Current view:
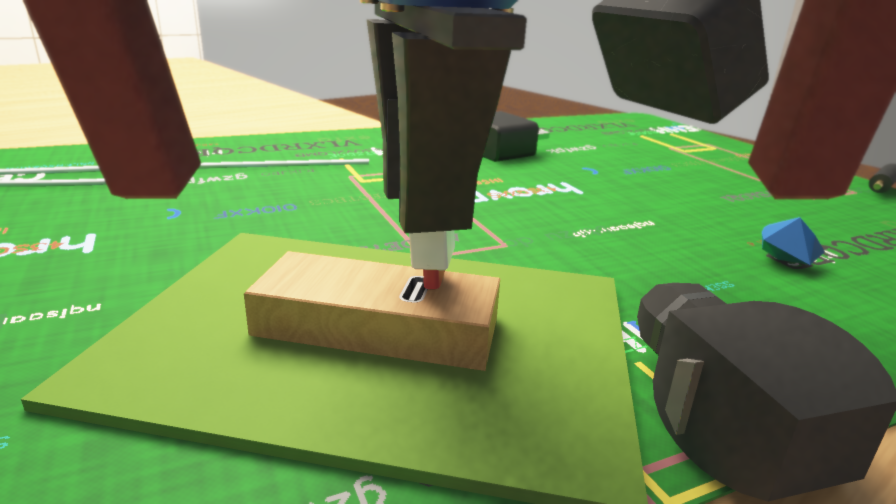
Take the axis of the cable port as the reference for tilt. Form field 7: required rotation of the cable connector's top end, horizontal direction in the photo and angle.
Right, 5°
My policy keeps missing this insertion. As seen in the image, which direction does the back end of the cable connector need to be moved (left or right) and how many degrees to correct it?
Right, 5 degrees
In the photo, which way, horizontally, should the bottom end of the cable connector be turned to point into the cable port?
Left
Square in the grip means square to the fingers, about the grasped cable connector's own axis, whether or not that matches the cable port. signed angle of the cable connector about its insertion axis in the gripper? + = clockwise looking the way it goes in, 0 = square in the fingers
+24°
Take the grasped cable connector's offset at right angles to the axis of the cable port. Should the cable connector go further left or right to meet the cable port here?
left
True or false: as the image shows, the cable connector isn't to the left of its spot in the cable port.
True
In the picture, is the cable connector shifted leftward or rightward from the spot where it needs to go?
It's shifted rightward.
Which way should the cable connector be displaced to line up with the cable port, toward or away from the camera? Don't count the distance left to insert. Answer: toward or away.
toward
